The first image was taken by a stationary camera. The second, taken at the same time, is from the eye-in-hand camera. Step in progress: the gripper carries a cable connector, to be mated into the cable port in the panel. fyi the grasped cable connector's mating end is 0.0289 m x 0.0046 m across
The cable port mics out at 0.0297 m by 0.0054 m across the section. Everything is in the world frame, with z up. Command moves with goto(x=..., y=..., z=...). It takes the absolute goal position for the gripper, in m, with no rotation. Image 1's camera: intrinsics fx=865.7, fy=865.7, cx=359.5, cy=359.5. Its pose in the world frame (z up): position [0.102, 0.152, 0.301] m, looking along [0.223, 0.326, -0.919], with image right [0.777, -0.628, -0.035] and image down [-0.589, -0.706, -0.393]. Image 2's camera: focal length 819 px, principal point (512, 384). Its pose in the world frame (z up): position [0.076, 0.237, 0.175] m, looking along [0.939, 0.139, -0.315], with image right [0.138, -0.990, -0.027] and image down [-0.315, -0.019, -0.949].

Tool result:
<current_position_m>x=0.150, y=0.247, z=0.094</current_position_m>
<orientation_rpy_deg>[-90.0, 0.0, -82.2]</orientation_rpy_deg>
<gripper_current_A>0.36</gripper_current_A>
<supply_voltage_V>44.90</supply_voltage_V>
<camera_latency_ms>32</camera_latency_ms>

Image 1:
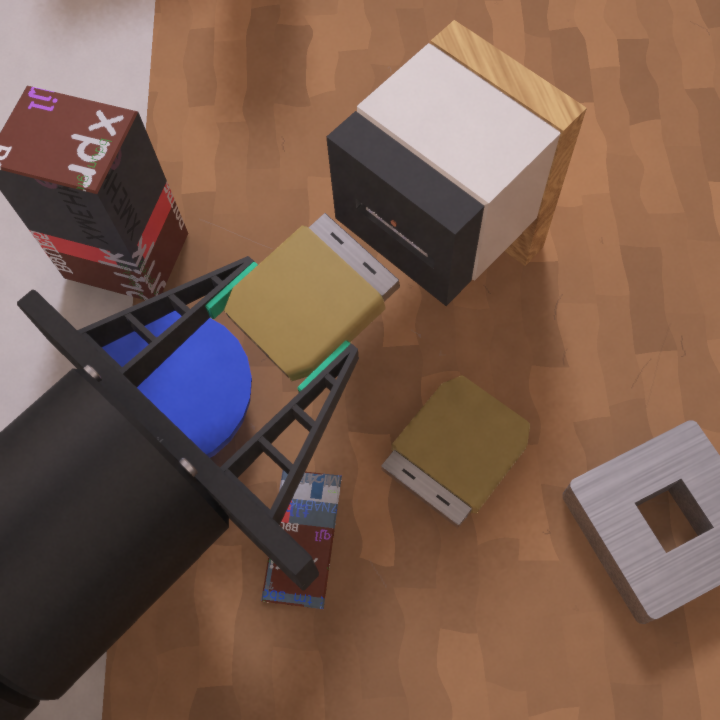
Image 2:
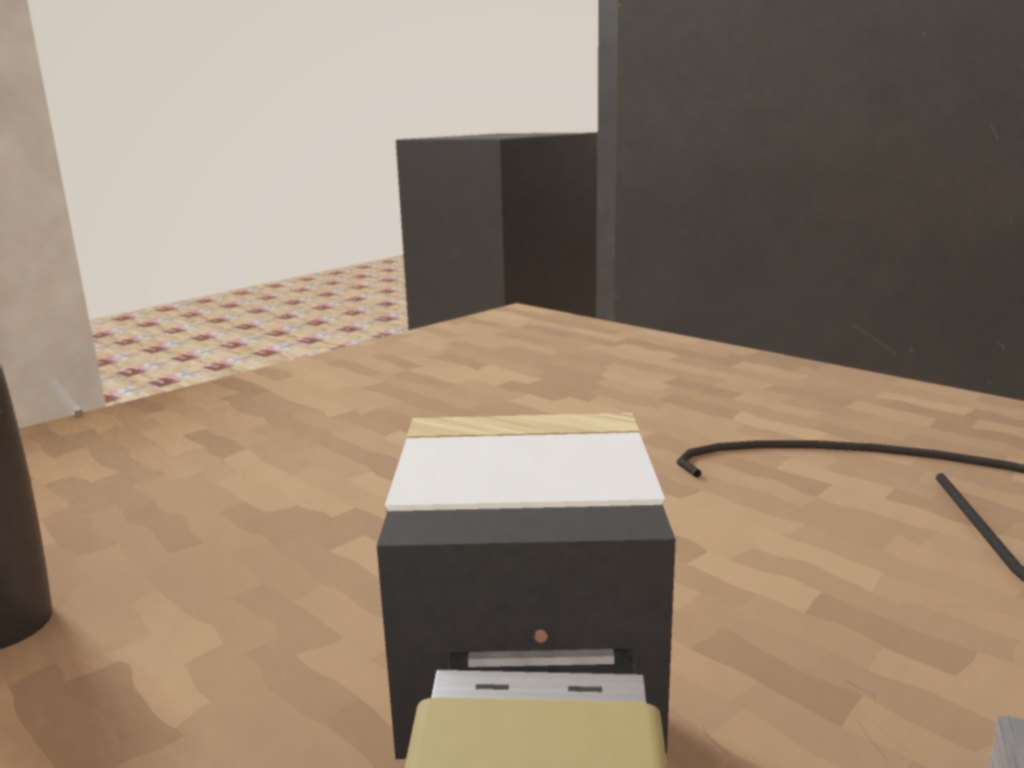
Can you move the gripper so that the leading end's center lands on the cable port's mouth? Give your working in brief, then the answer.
Now at x=0.150, y=0.247, z=0.094
Move by x=0.012, y=0.001, z=-0.006
x: 0.150 + 0.012 = 0.162
y: 0.247 + 0.001 = 0.248
z: 0.094 - 0.006 = 0.088
Answer: goto(x=0.162, y=0.248, z=0.088)

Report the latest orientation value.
[-90.0, 0.0, -82.2]
